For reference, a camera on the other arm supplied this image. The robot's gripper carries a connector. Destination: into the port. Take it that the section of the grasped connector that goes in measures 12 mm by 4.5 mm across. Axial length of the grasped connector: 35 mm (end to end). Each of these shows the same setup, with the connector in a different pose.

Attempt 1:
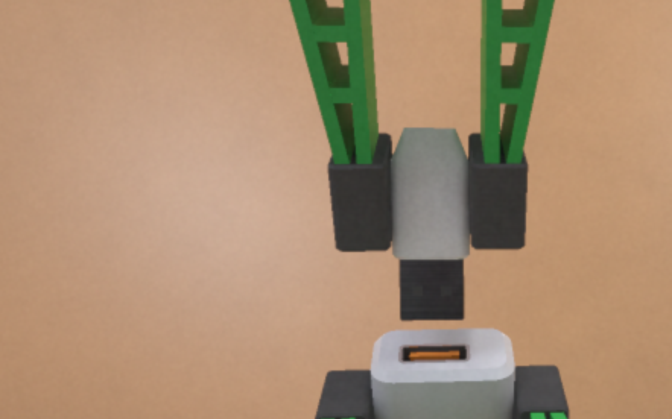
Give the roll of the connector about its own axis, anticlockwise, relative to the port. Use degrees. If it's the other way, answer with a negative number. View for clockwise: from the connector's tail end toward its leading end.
0
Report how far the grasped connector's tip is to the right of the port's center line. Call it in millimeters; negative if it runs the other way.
-0.1
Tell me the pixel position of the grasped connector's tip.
(432, 318)
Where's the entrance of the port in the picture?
(434, 353)
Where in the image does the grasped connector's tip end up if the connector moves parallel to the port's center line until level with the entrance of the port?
(433, 353)
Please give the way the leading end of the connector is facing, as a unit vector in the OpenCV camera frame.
[-0.01, 0.98, 0.21]

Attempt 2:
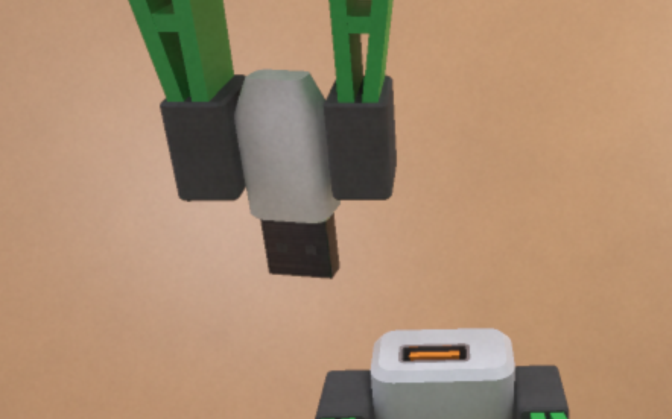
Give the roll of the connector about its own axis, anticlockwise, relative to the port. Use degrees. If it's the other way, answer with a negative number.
-12
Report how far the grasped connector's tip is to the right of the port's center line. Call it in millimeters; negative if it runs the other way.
-22.8
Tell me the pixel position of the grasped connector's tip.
(304, 271)
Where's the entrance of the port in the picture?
(434, 353)
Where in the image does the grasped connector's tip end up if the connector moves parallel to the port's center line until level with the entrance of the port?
(315, 354)
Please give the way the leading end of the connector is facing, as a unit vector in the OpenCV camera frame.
[-0.01, 0.86, 0.50]

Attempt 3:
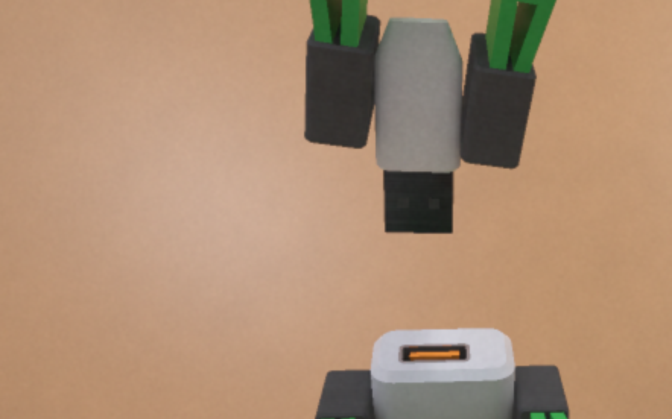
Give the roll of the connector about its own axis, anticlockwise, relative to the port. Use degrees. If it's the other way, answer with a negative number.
0
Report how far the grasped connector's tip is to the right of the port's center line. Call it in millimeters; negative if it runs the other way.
-2.0
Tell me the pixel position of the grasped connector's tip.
(419, 229)
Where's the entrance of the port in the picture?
(434, 353)
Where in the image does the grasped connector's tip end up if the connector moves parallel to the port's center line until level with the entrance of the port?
(424, 351)
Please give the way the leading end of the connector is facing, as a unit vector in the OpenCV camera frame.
[-0.05, 0.90, 0.44]

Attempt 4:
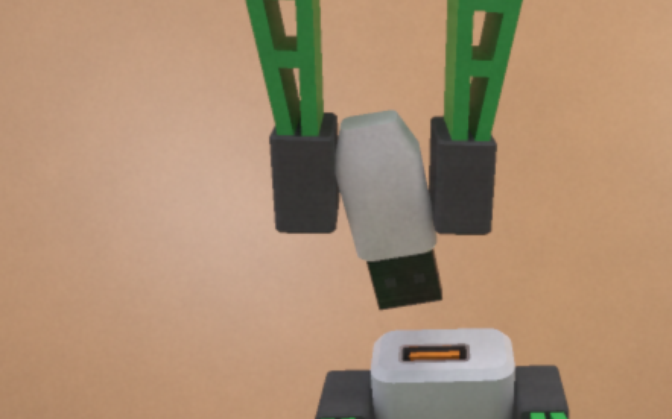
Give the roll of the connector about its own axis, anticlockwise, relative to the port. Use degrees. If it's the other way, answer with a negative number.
1
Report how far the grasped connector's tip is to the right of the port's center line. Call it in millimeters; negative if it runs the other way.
-4.0
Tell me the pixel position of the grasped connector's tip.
(411, 299)
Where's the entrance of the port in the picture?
(434, 353)
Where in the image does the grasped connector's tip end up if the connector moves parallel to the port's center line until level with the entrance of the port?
(413, 353)
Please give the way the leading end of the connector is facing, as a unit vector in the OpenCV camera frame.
[0.13, 0.82, 0.55]

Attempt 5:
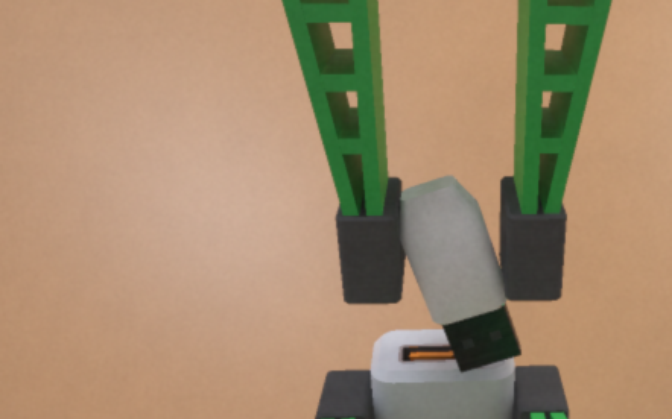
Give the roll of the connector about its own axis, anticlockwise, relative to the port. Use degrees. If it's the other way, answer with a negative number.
0
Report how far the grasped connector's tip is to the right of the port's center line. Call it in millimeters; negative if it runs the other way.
10.8
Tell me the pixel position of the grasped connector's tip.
(490, 358)
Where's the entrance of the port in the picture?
(434, 353)
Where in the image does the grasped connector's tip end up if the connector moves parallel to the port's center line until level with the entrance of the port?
(490, 370)
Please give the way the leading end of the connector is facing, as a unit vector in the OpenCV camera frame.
[0.29, 0.84, 0.45]

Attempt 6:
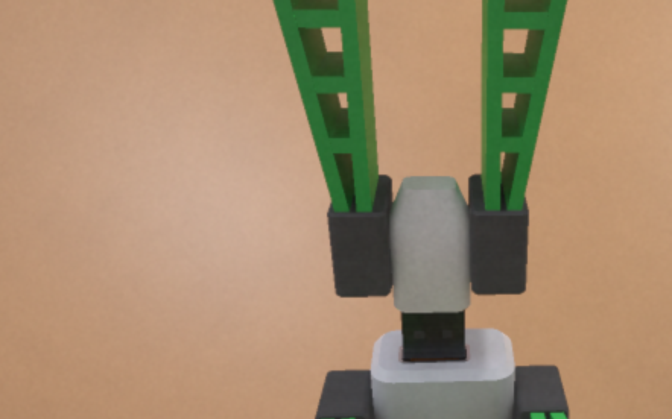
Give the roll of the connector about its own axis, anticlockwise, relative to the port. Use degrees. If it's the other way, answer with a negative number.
0
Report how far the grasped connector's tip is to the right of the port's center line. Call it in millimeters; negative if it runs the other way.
0.0
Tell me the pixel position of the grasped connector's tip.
(434, 352)
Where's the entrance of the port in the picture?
(434, 353)
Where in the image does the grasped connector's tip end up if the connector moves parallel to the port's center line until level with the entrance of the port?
(434, 353)
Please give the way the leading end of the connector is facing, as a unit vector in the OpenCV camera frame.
[-0.02, 0.86, 0.50]

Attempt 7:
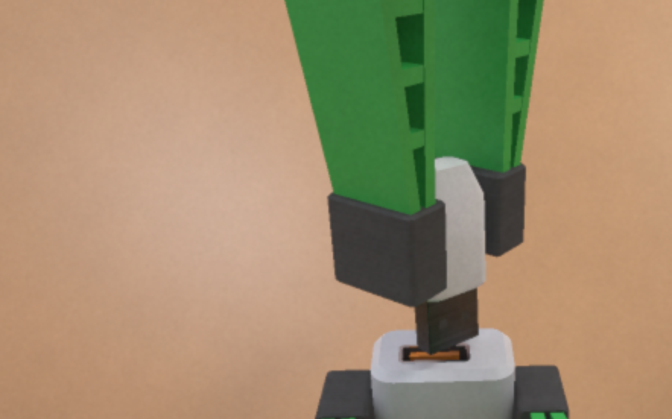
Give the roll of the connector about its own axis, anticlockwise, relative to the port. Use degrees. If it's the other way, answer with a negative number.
37
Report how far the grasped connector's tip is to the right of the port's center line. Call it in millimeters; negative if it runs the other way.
2.8
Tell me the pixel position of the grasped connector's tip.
(448, 341)
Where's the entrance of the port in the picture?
(434, 353)
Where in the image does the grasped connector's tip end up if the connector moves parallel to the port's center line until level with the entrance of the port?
(448, 353)
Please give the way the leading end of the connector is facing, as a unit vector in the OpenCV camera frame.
[0.01, 0.90, 0.43]

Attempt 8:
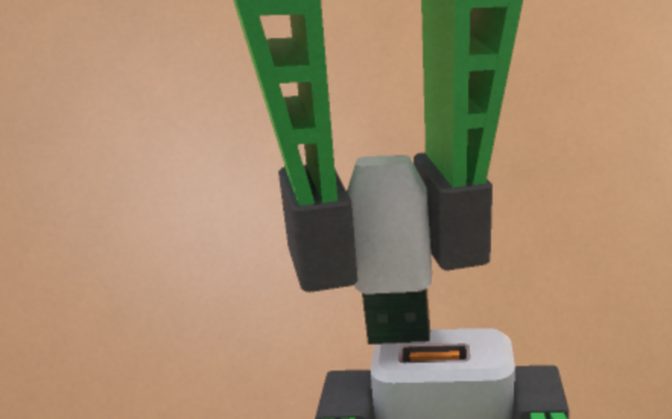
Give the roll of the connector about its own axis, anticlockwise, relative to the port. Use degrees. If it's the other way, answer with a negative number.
0
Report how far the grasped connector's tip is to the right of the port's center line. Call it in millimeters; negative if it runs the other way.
-6.6
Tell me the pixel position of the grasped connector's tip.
(399, 338)
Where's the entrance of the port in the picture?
(434, 353)
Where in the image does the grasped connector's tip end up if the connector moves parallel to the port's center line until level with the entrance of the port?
(400, 351)
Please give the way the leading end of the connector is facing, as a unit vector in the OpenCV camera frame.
[0.02, 0.90, 0.43]
